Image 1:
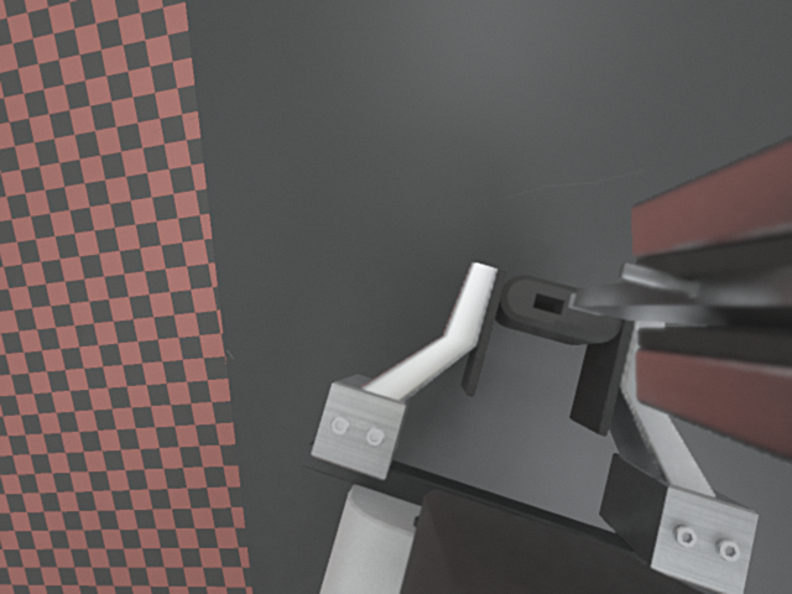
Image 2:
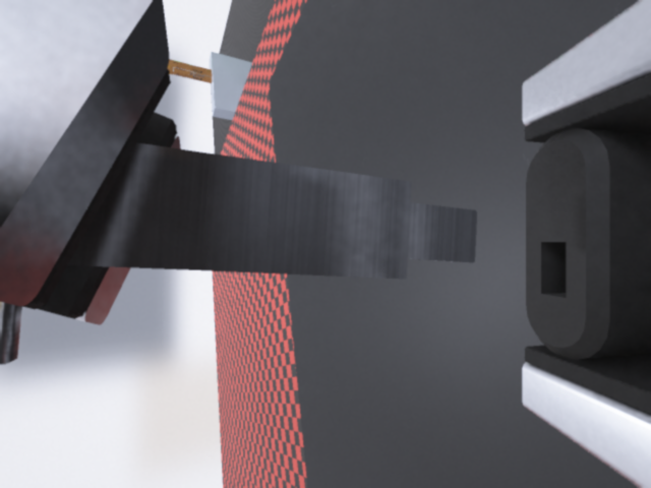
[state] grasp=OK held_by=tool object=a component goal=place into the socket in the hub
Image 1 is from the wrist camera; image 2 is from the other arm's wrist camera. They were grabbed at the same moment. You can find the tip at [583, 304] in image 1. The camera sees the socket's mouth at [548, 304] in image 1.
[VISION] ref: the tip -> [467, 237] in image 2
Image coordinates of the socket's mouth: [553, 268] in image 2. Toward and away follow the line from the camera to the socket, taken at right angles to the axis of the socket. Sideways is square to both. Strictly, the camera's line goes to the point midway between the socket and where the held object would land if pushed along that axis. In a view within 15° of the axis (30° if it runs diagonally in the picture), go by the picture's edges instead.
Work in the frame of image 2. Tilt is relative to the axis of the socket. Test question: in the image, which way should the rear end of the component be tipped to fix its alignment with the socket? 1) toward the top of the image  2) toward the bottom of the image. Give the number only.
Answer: 2
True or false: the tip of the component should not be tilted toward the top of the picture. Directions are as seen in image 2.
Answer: False
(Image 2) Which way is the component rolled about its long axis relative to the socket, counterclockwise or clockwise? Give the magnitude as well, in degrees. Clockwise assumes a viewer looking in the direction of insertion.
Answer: Counterclockwise, 1 degree
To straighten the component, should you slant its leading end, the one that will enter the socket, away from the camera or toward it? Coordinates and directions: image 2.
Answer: toward
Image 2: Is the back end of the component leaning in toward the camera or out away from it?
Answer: toward
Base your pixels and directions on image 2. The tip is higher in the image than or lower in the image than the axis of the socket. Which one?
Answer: Higher
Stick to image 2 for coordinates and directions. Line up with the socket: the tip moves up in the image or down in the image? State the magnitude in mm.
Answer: Down, 3.7 mm
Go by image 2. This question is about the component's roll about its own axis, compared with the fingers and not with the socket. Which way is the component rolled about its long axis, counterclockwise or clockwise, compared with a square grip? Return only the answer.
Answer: Clockwise
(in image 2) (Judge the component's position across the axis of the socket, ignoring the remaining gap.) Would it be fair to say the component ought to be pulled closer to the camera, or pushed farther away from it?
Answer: pushed
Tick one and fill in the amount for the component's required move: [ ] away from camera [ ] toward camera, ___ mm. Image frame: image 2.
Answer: Away from camera, 0.7 mm
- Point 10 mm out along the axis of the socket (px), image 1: [562, 297]
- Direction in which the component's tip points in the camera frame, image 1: [0.05, 0.02, 1.00]
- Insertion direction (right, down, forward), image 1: [0.09, 0.15, 0.98]
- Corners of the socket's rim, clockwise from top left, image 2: [541, 242], [566, 241], [566, 298], [541, 293]
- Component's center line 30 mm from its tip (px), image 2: [174, 210]
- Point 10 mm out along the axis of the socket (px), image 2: [478, 270]
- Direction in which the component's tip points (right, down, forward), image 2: [0.95, 0.07, 0.31]
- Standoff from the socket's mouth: 11.8 mm
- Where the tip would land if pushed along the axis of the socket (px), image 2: [557, 237]
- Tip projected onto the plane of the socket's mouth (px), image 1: [564, 311]
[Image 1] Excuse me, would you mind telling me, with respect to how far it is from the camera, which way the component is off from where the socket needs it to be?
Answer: Too far from the camera
